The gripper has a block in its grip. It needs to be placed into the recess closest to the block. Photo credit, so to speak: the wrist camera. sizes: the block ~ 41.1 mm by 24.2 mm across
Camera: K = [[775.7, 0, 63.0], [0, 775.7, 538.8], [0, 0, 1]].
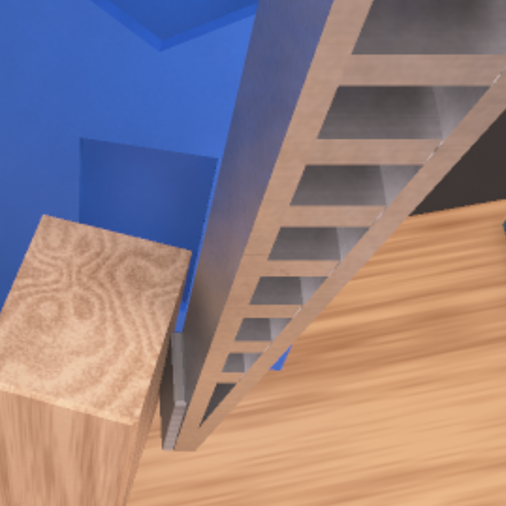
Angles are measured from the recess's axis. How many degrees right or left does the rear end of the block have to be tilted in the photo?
5° right.

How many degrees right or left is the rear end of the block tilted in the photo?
5° left.

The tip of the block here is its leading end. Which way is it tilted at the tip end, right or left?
right

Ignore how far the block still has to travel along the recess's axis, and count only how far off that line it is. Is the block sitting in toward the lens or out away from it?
in

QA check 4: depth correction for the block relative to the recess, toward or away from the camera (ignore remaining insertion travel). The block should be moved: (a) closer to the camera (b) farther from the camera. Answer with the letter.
b

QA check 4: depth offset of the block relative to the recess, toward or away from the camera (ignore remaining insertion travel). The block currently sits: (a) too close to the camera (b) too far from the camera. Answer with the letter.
a

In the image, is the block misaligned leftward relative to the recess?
Yes

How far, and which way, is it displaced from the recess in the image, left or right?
2.0 mm left

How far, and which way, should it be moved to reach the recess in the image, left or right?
2.0 mm right
